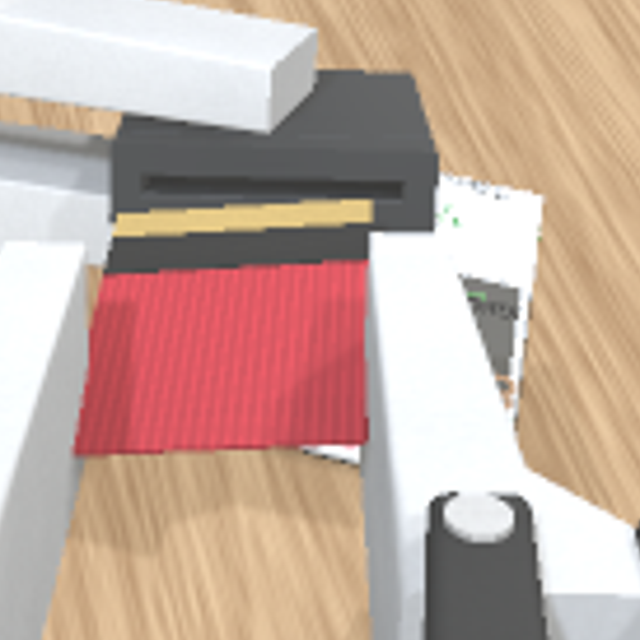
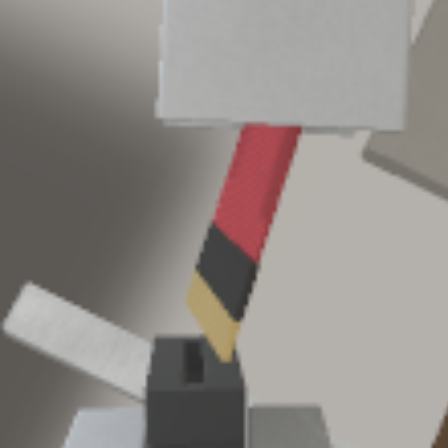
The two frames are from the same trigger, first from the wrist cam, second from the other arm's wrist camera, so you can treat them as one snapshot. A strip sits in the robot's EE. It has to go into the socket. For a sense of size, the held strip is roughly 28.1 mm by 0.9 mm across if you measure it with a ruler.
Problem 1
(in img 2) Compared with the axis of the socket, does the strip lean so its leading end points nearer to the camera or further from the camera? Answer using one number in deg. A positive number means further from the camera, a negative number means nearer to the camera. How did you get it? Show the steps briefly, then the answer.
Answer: If it were straight, the strip would be seen about 82° from end-on
It's seen about 80° from end-on
Its rear end leans 82 - 80 = 2° nearer to the camera, so its leading end points further from the camera
Answer: 2
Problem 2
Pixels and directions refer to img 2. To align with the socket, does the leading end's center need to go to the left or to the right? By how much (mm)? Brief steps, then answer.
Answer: Leading end at (204, 328), socket at (194, 359)
Gap along the axis ≈ 3.7 mm
Pushed straight in, it lands at (205, 363)
Its miss has a component of 11.2 px to the right
Scale that way ≈ 9.25 px/mm
Offset = 11.2 / 9.25 = 1.2 mm
Answer: Left, 1.2 mm
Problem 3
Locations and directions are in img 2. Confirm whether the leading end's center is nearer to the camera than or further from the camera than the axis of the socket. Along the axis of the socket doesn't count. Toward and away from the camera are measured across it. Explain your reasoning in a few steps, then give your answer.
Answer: Img 2: leading end at (204, 328), socket at (194, 359)
Img 1: leading end at (243, 209), socket at (273, 189)
Let g be the gap along the axis, d the offset away from img 2's camera, and s the offset to the right in img 2
s ≈ 1.2 mm
In img 2 it looks 3.2 mm out along the axis: 0.99 g + 0.16 d = 3.2
In img 1 it looks -3.1 mm across the axis (right is positive): 1.0 d + 0.02 s = -3.1
Solving: g = 3.7 mm, d = -3.1 mm
Answer: Nearer
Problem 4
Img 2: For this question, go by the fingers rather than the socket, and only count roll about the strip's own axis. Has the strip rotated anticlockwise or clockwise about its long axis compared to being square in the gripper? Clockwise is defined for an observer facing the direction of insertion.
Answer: Anticlockwise
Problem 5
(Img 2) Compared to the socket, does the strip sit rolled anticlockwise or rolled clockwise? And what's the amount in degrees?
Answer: Anticlockwise, 8°
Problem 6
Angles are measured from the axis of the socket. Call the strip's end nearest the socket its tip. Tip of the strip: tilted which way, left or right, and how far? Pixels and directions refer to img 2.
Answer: 19° to the left
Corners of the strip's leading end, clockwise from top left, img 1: (120, 213), (368, 198), (368, 205), (122, 220)
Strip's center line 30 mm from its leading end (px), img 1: (216, 414)
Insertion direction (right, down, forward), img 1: [0.00, -0.16, 0.99]
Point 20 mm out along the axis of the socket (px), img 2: (189, 176)
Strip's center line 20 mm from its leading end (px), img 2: (262, 150)
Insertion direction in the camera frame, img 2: [0.03, 1.00, 0.00]
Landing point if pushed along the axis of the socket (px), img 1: (245, 198)
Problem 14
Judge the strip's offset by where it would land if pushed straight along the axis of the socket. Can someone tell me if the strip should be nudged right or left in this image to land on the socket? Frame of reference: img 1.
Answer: It should be nudged right.
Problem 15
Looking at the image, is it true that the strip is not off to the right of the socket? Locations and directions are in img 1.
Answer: Yes
